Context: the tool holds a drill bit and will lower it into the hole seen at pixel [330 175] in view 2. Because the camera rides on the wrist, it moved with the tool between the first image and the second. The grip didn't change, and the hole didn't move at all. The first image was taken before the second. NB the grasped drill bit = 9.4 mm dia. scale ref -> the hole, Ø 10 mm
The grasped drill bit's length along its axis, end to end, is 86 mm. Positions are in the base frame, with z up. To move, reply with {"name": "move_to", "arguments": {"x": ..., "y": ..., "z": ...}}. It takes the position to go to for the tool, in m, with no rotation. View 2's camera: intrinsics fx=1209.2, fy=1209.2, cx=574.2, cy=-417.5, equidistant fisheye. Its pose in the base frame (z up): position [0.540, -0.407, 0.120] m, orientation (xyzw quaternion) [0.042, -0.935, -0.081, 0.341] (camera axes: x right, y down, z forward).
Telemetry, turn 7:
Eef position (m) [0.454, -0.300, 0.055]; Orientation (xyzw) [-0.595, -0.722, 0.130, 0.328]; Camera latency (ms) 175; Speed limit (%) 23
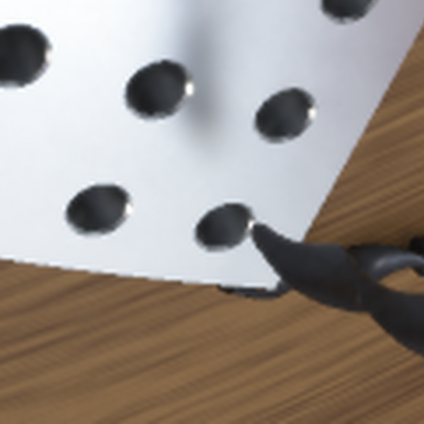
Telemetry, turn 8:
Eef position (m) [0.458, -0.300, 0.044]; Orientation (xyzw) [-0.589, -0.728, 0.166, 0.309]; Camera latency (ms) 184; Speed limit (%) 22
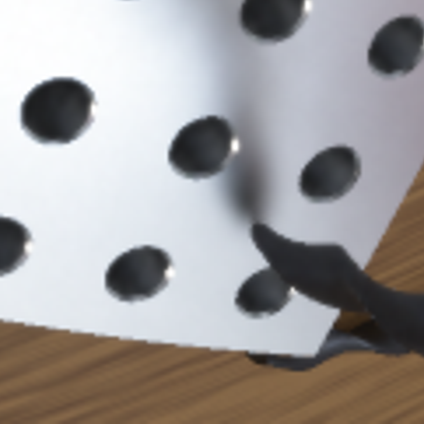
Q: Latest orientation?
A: [-0.589, -0.728, 0.166, 0.309]
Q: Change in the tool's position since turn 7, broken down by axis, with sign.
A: [0.004, 0.000, -0.011]
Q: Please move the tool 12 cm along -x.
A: {"name": "move_to", "arguments": {"x": 0.338, "y": -0.300, "z": 0.044}}
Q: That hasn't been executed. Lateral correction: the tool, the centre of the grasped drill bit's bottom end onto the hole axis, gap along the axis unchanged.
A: {"name": "move_to", "arguments": {"x": 0.445, "y": -0.307, "z": 0.044}}
